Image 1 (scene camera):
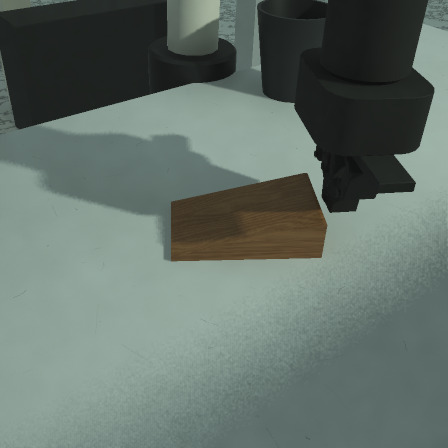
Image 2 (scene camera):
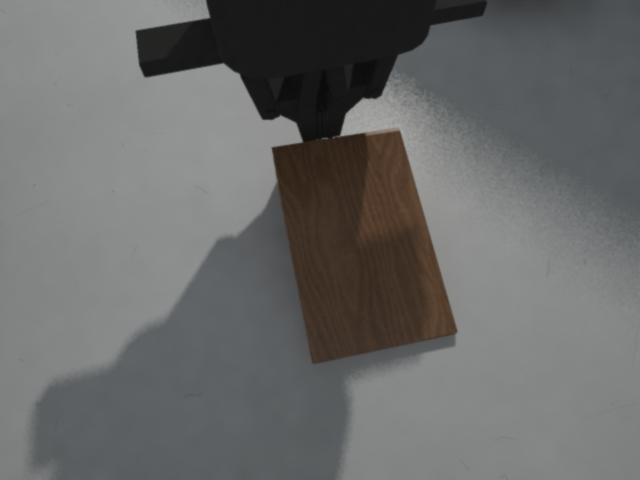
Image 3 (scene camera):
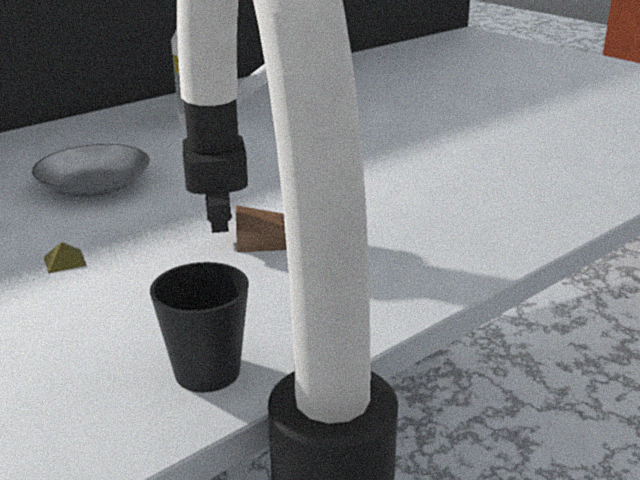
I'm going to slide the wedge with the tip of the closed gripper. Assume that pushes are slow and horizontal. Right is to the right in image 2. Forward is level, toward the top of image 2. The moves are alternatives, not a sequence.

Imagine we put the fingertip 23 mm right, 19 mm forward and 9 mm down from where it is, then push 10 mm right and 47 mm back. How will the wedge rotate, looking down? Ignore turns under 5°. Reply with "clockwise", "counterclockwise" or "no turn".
clockwise

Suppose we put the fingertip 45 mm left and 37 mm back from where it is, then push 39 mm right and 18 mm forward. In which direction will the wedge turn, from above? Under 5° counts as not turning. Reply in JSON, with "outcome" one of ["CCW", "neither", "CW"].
{"outcome": "CW"}

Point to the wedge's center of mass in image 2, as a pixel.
(351, 218)
